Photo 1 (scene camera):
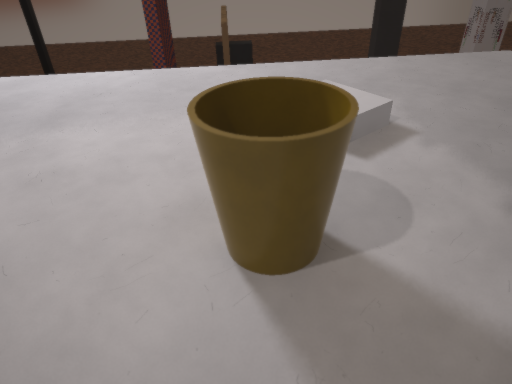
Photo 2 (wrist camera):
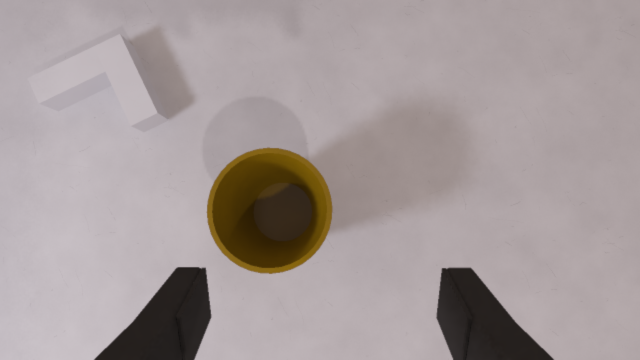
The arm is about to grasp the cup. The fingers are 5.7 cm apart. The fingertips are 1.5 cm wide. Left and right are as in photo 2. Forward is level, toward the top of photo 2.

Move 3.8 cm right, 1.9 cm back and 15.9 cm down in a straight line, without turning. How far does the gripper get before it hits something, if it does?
All the way
